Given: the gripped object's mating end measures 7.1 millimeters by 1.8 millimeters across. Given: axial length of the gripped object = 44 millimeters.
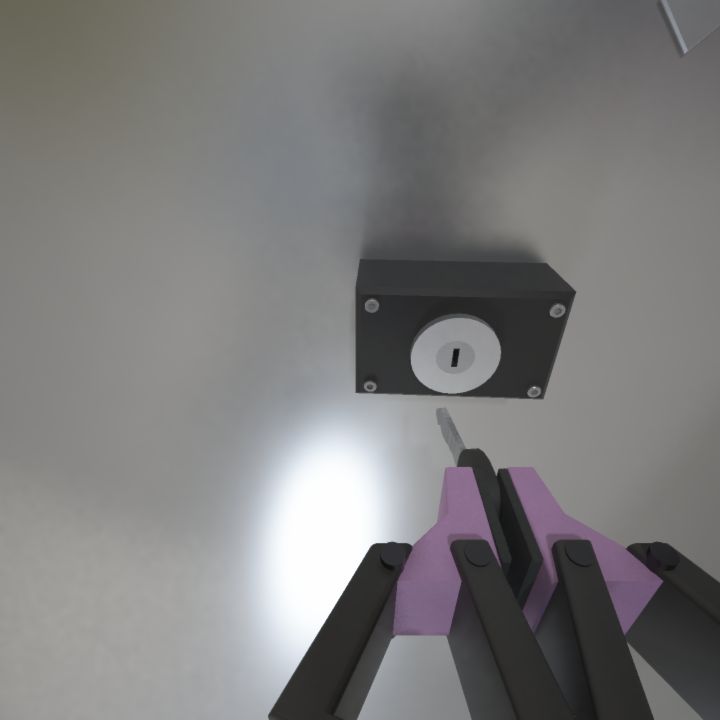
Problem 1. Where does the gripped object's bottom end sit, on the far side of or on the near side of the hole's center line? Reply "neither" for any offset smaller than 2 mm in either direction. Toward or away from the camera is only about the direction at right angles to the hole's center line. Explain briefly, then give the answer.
Tip at x=439, y=410, hole at x=455, y=357
Gap along the axis ≈ 16.6 mm
Pushed straight in, it lands at x=433, y=381
Its miss has a component of 18.1 px to the far side
Scale that way ≈ 2.4 px/mm
Offset = 18.1 / 2.4 = 7.5 mm
So: Far side
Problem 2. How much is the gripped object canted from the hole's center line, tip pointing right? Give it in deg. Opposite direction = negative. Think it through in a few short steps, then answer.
Tip at x=439, y=410
20 mm back along its center line: x=459, y=455
If it were straight, that would be at x=447, y=456
The difference has a component of 12.5 px right
At about 3.68 px/mm, that's 12.5 / 3.68 = 3.4 mm
Its tail end leans asin(3.4 / 20) = 10° that way, so its tip points left
So: -10
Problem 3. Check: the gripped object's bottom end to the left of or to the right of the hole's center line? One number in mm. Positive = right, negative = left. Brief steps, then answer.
Tip at x=439, y=410, hole at x=455, y=357
Gap along the axis ≈ 16.6 mm
Pushed straight in, it lands at x=433, y=381
Its miss has a component of 26.3 px left
Scale that way ≈ 2.95 px/mm
Offset = 26.3 / 2.95 = 8.9 mm
So: -8.9
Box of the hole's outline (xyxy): [450, 348, 459, 367]
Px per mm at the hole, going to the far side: 2.5
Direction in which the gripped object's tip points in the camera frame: [-0.12, -0.51, 0.85]
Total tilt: 10 deg
